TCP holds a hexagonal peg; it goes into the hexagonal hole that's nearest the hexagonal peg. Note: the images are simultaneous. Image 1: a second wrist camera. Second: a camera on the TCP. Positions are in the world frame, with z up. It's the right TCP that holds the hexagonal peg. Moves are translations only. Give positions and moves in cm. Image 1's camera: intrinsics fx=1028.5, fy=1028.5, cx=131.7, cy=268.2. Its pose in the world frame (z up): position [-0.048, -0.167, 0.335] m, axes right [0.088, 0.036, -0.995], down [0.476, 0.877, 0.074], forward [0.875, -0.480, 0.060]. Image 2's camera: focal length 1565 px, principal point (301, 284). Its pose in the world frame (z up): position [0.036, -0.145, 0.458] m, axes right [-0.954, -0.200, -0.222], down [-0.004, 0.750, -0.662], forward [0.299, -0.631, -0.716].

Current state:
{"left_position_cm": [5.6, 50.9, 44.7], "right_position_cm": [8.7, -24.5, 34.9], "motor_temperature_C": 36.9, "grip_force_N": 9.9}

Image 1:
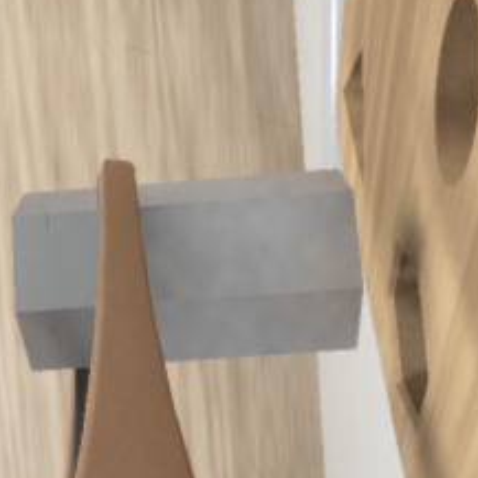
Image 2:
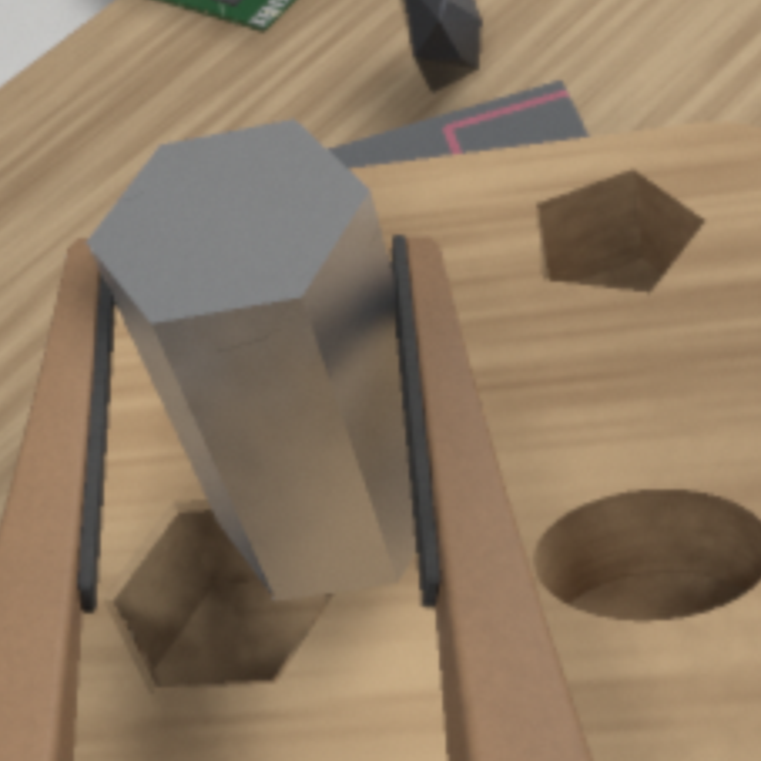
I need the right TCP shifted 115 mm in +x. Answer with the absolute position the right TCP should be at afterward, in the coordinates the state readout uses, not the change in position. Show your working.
Now at [8.7, -24.5, 34.9]
Move by [11.5, 0.0, 0.0]
x: 8.7 + 11.5 = 20.2
y: -24.5 + 0.0 = -24.5
z: 34.9 + 0.0 = 34.9
Answer: [20.2, -24.5, 34.9]
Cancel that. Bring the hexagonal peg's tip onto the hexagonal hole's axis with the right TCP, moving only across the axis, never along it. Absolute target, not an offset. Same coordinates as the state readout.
[10.2, -23.9, 34.9]
